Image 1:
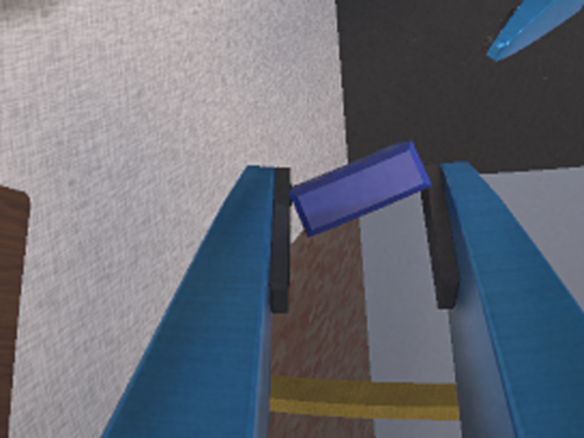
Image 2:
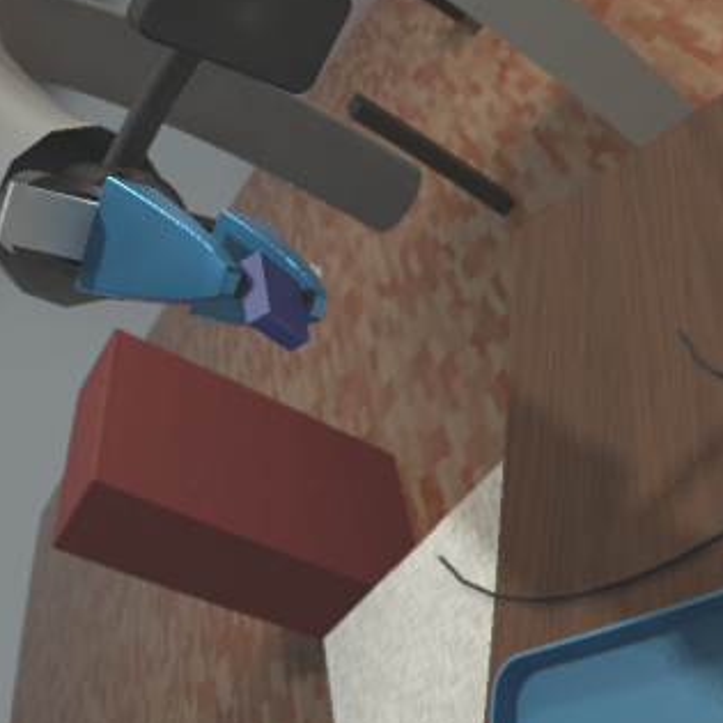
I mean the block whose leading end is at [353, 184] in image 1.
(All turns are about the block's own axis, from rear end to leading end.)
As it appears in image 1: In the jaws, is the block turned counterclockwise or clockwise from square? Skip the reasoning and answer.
Counterclockwise
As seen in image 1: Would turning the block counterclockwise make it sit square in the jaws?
No
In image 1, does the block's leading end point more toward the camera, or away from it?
Away
